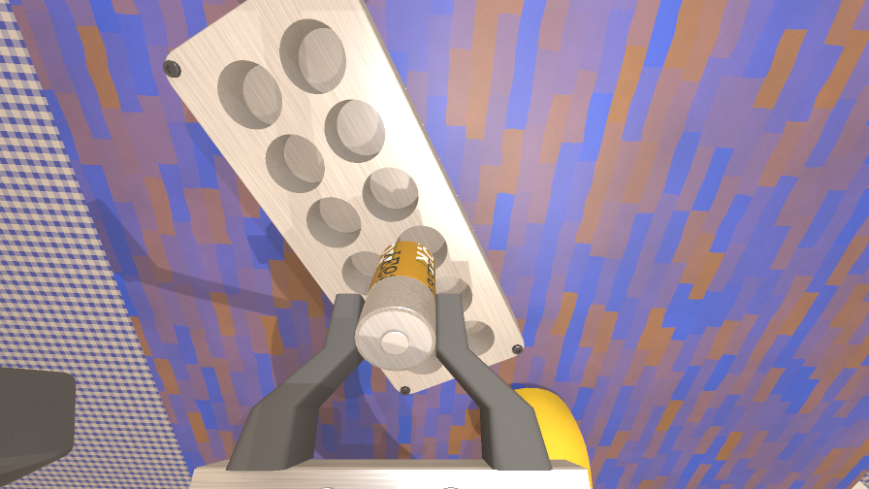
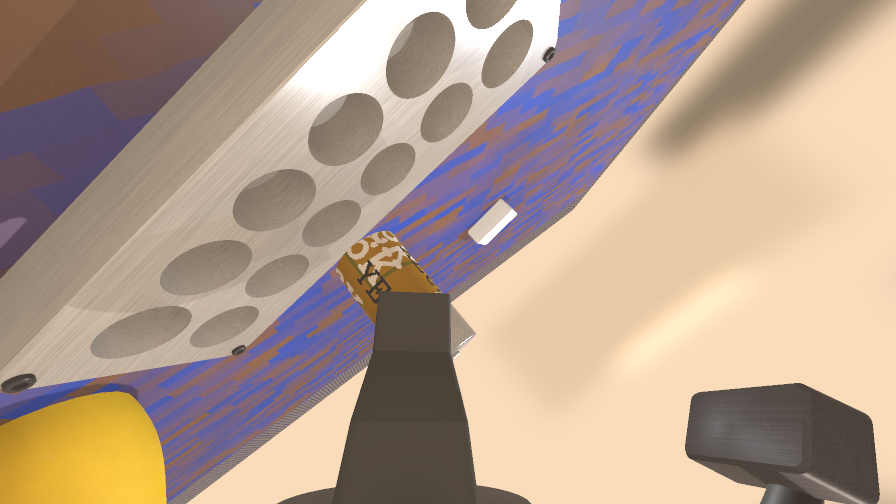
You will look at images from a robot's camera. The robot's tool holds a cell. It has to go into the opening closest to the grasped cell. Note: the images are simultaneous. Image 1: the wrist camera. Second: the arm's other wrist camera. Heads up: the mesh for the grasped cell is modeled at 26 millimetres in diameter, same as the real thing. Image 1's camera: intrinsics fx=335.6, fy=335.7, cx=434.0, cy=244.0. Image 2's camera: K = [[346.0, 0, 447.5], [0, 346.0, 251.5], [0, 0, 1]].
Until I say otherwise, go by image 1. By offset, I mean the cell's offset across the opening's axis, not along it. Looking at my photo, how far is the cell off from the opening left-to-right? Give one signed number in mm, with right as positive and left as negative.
-6 mm
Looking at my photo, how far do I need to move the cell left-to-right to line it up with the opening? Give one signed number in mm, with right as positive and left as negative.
+6 mm
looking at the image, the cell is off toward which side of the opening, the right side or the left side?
the left side
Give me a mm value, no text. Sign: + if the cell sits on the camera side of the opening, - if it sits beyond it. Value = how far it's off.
1
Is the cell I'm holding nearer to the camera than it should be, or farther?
It's nearer than it should be.
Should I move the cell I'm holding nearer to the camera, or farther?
I should move it farther.
